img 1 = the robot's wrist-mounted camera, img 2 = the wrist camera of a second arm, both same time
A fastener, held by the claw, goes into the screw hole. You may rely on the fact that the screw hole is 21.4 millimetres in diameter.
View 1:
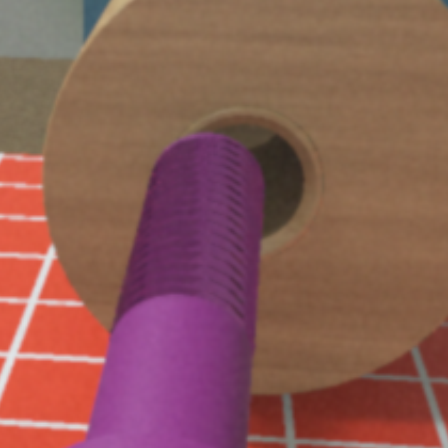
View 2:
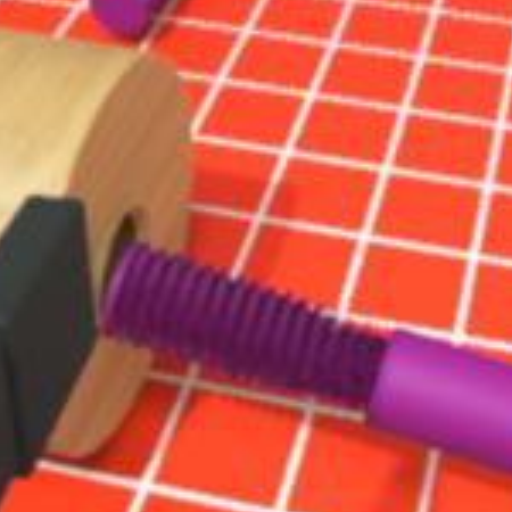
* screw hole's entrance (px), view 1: (241, 188)
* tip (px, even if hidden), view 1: (206, 184)
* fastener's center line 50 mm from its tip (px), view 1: (181, 347)
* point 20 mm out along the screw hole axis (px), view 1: (242, 228)
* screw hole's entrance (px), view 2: (126, 268)
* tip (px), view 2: (121, 288)
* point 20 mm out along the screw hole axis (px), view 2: (224, 287)
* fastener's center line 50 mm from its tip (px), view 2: (371, 371)
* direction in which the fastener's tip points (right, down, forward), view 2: [-0.95, -0.30, 0.10]
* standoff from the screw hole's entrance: 1.5 mm
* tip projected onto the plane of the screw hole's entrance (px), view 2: (114, 286)
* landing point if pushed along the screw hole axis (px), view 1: (206, 182)
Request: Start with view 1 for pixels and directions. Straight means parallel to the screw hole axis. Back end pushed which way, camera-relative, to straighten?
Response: Toward the camera.
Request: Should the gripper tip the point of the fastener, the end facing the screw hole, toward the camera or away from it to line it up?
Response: Away from it
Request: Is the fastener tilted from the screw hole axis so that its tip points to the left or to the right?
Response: right
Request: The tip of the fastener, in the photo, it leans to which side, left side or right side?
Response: right
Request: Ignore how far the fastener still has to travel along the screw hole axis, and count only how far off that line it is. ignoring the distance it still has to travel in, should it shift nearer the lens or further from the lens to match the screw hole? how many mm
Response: further from the lens, 1.1 mm
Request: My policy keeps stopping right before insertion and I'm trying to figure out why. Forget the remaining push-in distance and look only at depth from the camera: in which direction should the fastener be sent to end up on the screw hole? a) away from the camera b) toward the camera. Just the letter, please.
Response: a
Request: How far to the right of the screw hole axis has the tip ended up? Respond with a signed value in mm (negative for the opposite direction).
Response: -6.1
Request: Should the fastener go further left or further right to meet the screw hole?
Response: right
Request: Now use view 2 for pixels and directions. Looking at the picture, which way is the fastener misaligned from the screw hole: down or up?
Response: Down
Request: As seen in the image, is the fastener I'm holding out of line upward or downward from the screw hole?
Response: downward
